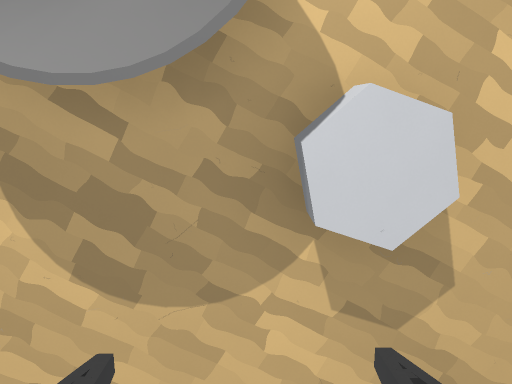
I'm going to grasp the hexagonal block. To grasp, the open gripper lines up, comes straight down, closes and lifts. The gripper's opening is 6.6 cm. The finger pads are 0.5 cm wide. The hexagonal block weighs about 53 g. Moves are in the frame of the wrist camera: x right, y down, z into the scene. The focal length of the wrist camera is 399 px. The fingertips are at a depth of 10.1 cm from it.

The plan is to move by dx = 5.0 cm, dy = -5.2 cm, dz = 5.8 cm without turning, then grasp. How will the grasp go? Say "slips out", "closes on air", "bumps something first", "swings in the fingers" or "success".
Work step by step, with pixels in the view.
Open fingertips: (293, 167) and (456, 166)
Their height above the table: 1.1 cm
Way in: clear.
The fingers overlap it by 1.1 cm from their tips.
Width at the pads: 5.7 cm
Once gripped, the pads press on it about 10° from head-on.
Weight: about 53 g
Center of mass: (372, 166), 0.0 cm horizontally from the middle of where it's gripped
The pads can hold that.
Answer: success

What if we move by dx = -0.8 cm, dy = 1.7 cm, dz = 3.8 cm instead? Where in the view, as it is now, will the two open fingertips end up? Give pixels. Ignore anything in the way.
(128, 365) and (318, 361)

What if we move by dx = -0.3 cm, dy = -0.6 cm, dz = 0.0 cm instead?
(100, 338) and (361, 333)

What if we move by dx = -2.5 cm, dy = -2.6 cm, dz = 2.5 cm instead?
(62, 246) and (273, 244)
